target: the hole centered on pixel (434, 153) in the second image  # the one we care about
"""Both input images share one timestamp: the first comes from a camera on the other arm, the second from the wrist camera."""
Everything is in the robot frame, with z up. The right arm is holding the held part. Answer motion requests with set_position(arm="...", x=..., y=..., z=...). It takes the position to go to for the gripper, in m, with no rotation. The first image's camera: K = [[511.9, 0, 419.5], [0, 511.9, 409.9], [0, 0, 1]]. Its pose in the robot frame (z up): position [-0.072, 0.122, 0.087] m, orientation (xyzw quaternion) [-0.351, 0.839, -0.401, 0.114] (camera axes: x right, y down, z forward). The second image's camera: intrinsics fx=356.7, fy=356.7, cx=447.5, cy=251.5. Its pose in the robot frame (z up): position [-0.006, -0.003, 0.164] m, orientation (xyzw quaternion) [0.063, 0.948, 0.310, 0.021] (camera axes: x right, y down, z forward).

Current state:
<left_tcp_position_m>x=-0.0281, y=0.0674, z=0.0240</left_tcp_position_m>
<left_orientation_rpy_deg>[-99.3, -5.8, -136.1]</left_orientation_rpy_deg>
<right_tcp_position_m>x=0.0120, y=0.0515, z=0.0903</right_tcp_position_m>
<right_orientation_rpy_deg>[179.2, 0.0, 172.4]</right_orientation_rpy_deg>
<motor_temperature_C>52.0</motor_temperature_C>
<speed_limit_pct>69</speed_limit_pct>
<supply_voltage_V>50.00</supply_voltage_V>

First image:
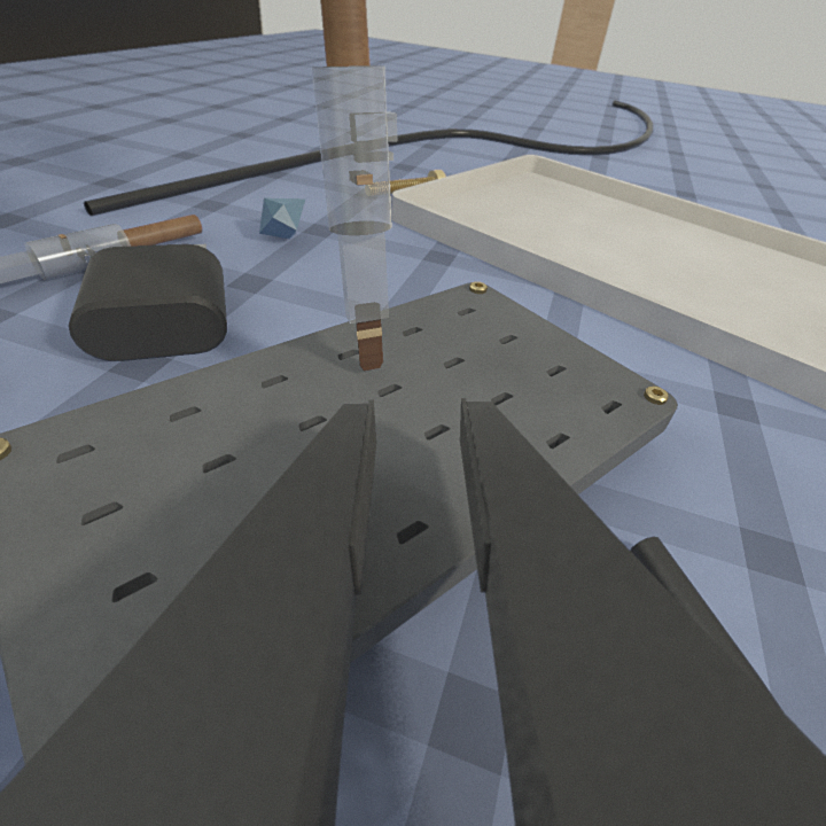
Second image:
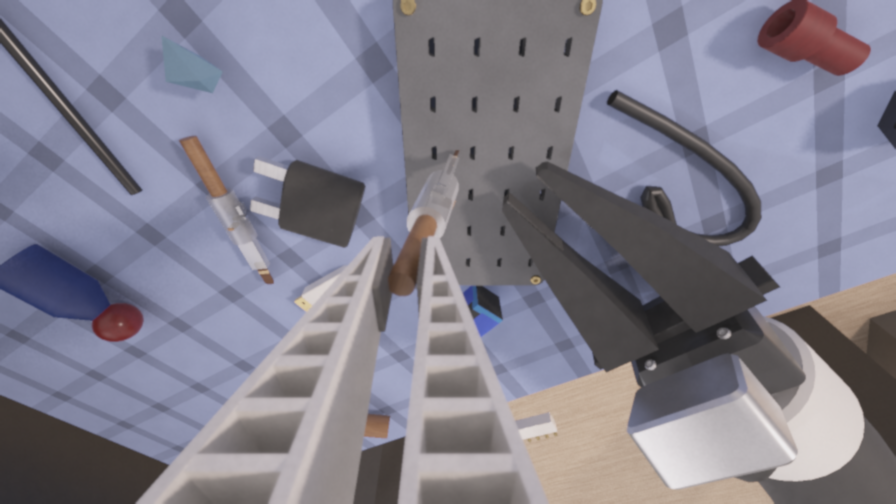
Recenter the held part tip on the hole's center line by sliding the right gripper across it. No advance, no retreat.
set_position(arm="right", x=0.0215, y=0.0503, z=0.0903)
